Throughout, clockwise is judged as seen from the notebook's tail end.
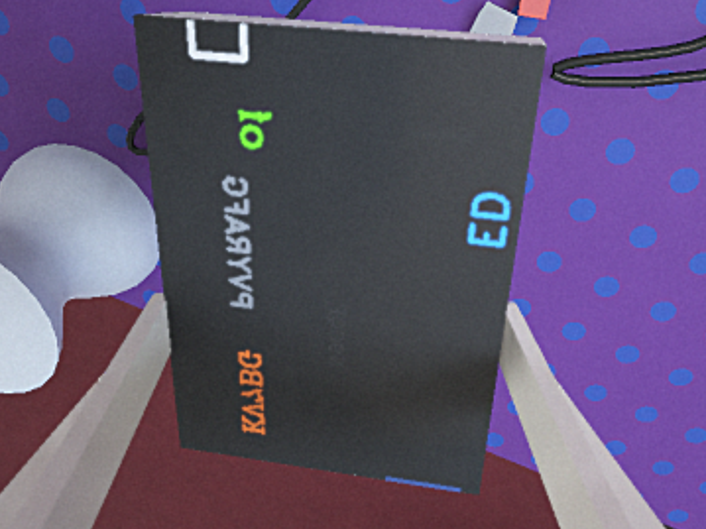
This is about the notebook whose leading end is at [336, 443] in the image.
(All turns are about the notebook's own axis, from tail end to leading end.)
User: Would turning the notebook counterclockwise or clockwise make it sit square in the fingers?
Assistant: counterclockwise
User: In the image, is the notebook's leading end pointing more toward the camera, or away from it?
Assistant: away
